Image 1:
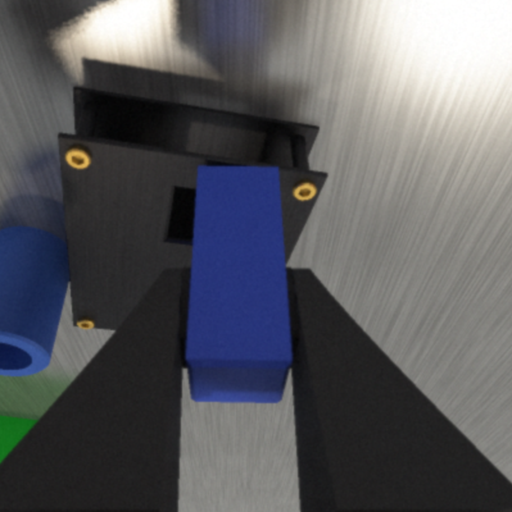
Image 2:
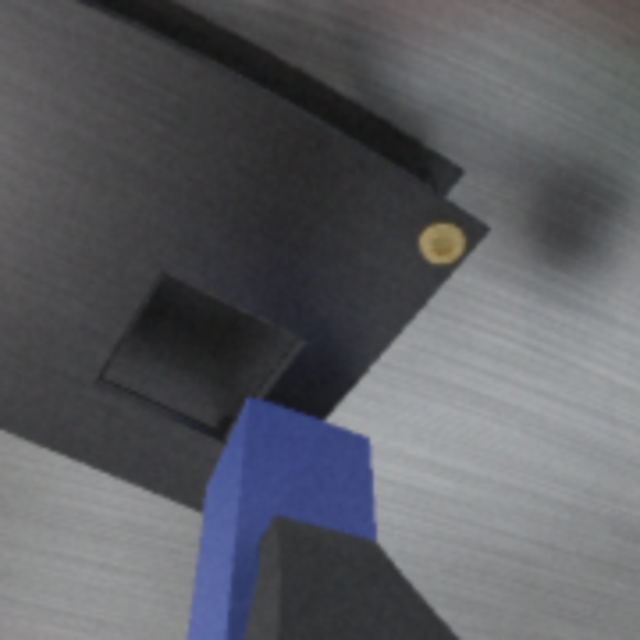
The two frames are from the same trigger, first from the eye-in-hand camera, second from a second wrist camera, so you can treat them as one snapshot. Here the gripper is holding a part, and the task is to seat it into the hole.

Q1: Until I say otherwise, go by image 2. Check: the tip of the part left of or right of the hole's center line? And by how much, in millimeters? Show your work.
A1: Leading end at (286, 457), hole at (196, 362)
Gap along the axis ≈ 6.6 mm
Pushed straight in, it lands at (285, 432)
Its miss has a component of 92.3 px right
Scale that way ≈ 5.97 px/mm
Offset = 92.3 / 5.97 = 15.5 mm
Answer: right, 15.5 mm
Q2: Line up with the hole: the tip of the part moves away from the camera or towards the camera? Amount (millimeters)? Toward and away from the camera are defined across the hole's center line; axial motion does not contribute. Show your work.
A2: Image 2: leading end at (286, 457), hole at (196, 362)
Image 1: leading end at (237, 191), hole at (207, 220)
Let g be the gap along the axis, d the offset away from image 2's camera, and s the offset to the right in image 2
s ≈ 15.5 mm
In image 2 it looks 14.0 mm out along the axis: 0.59 g + 0.81 d - 0.07 s = 14.0
In image 1 it looks -8.4 mm out along the axis: 0.73 g - 0.23 d - 0.65 s = -8.4
Solving: g = 6.6 mm, d = 13.8 mm
Answer: towards, 13.8 mm
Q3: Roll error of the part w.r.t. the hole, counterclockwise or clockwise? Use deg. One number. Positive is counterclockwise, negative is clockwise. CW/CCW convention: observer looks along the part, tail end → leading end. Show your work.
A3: Across its leading end, its midline runs from (234, 441) to (336, 474)
Matched to the hole, that would run from (238, 434) to (332, 480)
So it's rolled about 10° counterclockwise
Answer: 10
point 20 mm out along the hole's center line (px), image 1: (206, 270)
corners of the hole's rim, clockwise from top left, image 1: (174, 188), (253, 199), (236, 249), (166, 240)
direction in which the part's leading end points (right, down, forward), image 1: [0.02, -0.81, 0.59]
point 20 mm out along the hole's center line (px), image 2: (187, 442)
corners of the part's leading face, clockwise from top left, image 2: (253, 399), (360, 435), (315, 510), (216, 479)
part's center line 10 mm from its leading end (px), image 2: (284, 498)
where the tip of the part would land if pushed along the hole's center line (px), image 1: (236, 175)
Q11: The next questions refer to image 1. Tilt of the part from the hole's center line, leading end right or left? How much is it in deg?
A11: right, 1°
